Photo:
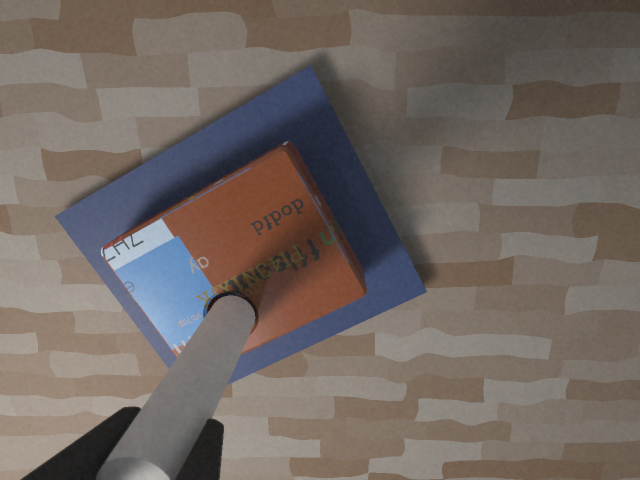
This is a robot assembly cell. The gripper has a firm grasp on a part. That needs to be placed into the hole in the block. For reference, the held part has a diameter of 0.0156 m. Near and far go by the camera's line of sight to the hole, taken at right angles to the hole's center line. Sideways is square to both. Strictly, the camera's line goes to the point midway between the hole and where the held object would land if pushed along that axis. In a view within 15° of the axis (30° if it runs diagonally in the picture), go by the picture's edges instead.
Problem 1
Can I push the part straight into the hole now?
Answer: No. Tilt the part's tail end 3° right, pivoting on its tip. Move the part 1 mm left. Then push it straight in.
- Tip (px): x=233, y=316
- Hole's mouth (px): x=230, y=315
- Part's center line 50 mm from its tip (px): x=177, y=415
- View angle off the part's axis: 32°
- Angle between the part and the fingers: 0°
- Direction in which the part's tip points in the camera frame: [0.08, -0.30, 0.95]
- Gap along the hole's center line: 1 mm
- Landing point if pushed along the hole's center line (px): x=233, y=315
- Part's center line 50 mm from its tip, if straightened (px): x=188, y=416
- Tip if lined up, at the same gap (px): x=230, y=316
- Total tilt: 3°
